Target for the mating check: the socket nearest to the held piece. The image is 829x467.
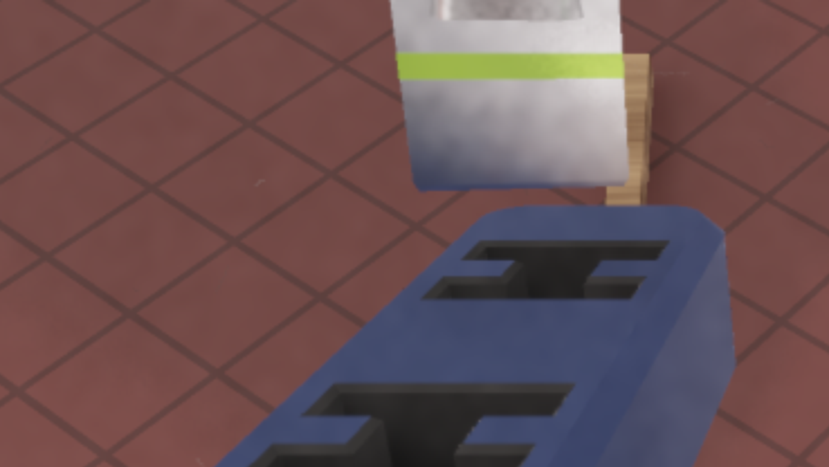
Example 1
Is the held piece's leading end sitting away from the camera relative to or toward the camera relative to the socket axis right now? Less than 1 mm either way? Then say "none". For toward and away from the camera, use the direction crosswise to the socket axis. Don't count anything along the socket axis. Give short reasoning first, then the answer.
Tip at (517, 164), socket at (552, 268)
Gap along the axis ≈ 12.6 mm
Pushed straight in, it lands at (535, 287)
Its miss has a component of 18.2 px toward the camera
Scale that way ≈ 2.79 px/mm
Offset = 18.2 / 2.79 = 6.5 mm
Answer: toward
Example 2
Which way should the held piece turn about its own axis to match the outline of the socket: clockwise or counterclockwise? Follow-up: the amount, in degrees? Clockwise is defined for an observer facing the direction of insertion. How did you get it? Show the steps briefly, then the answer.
Across its tip, its midline runs from (418, 166) to (613, 162)
Matched to the socket, that would run from (423, 159) to (611, 169)
So it's rolled about 18° counterclockwise
Answer: 18° clockwise
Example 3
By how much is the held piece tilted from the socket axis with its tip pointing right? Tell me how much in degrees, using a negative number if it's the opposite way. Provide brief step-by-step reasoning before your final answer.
Tip at (517, 164)
10 mm back along its center line: (508, 60)
If it were straight, that would be at (502, 59)
The difference has a component of 5.7 px right
At about 10.78 px/mm, that's 5.7 / 10.78 = 0.5 mm
Its tail end leans asin(0.5 / 10) = 3° that way, so its tip points left
Answer: -3
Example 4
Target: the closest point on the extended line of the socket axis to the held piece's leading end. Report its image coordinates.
(535, 148)
